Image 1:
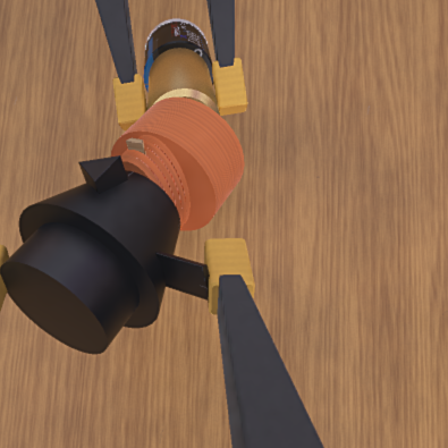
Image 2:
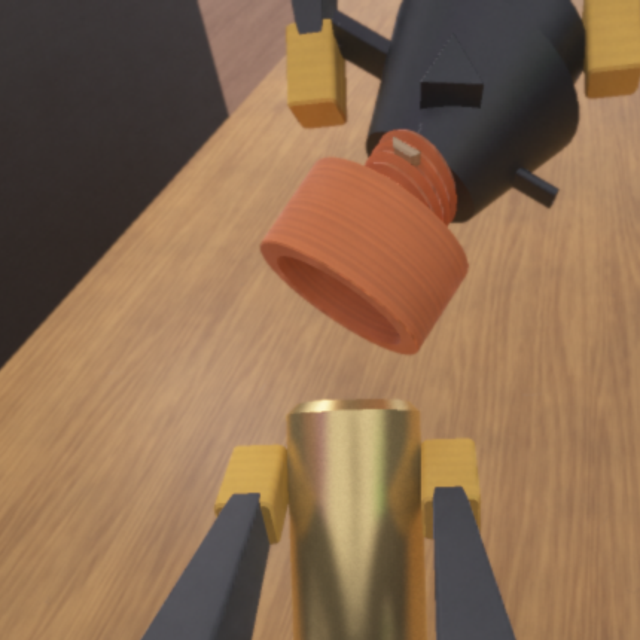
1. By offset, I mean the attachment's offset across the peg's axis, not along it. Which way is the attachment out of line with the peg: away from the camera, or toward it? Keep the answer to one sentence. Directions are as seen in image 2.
It is out of line toward the camera.
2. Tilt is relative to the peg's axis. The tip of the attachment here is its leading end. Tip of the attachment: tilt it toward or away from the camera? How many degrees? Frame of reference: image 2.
Away, 3°
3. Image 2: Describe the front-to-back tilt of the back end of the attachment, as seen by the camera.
Leaning away from the camera
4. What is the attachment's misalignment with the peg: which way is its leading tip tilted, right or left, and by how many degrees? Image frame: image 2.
Left, 34 degrees
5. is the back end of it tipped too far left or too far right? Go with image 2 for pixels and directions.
right
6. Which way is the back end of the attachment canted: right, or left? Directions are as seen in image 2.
It's canted right.
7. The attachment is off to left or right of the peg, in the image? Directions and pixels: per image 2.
Left
